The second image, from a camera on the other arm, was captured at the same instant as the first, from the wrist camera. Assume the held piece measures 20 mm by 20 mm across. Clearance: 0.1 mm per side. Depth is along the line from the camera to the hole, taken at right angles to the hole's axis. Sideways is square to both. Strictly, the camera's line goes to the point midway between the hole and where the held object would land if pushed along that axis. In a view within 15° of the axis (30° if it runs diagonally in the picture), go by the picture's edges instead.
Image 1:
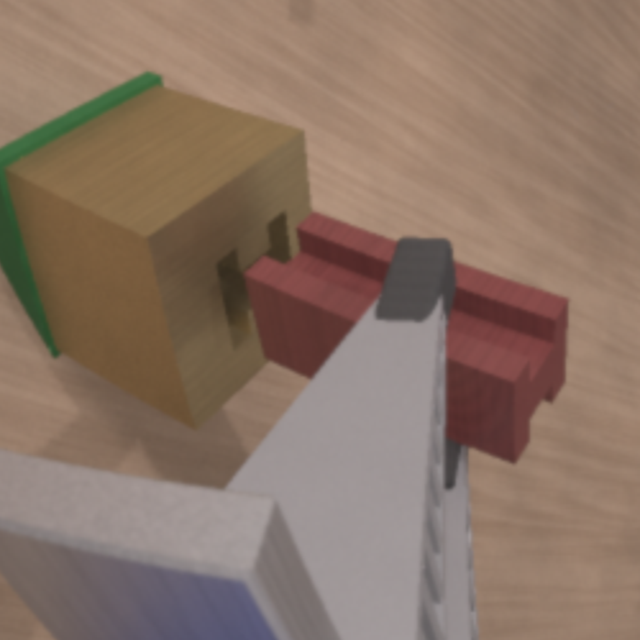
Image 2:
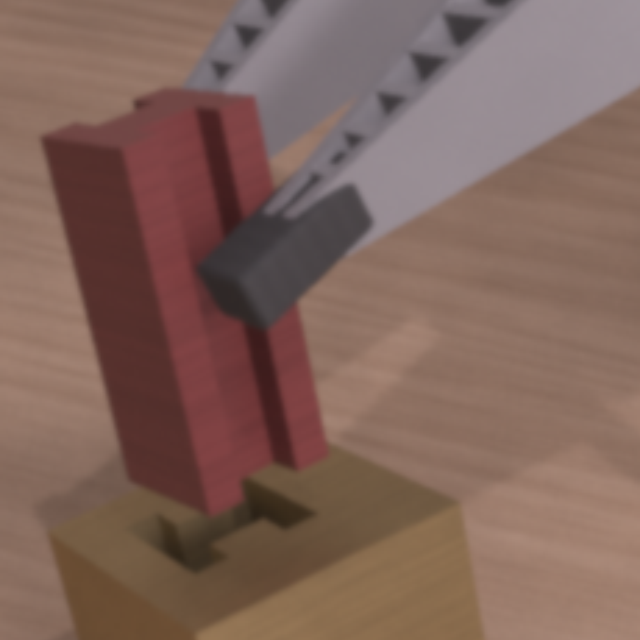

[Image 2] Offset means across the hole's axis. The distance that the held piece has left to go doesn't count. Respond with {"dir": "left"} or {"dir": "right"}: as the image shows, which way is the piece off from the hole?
{"dir": "right"}

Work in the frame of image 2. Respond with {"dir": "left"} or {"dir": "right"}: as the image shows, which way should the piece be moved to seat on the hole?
{"dir": "left"}

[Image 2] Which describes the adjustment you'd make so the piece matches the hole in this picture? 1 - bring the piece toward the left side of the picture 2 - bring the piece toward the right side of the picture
1

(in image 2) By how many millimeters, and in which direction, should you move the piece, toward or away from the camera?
2 mm away from the camera

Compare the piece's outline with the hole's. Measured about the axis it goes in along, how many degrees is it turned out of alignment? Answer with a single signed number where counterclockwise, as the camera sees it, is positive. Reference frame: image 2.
+4 degrees

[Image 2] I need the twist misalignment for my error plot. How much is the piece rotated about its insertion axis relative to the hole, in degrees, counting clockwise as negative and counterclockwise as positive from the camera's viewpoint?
4°
